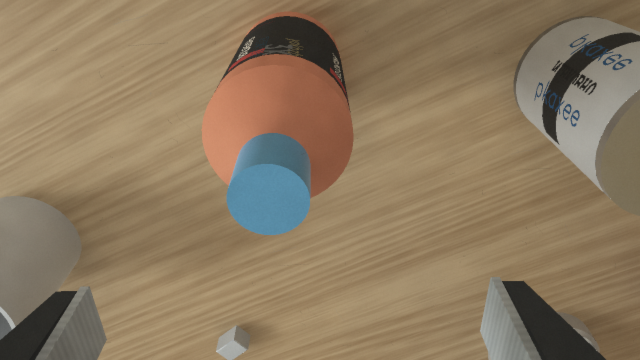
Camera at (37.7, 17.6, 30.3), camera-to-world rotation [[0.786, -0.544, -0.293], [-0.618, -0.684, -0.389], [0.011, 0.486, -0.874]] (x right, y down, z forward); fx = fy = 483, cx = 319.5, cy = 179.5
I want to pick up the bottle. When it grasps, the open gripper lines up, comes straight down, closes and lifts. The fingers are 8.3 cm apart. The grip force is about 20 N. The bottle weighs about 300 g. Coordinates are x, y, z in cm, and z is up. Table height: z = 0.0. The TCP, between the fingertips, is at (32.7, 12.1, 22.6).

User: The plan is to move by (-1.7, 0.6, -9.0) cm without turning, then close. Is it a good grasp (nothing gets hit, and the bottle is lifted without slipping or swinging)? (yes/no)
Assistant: yes

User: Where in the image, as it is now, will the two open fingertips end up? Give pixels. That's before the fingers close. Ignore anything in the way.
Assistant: (149, 153) and (366, 148)

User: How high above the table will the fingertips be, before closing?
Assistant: 13.6 cm

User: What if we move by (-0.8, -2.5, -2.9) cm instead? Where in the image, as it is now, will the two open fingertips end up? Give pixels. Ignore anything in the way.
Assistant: (188, 301) and (471, 295)
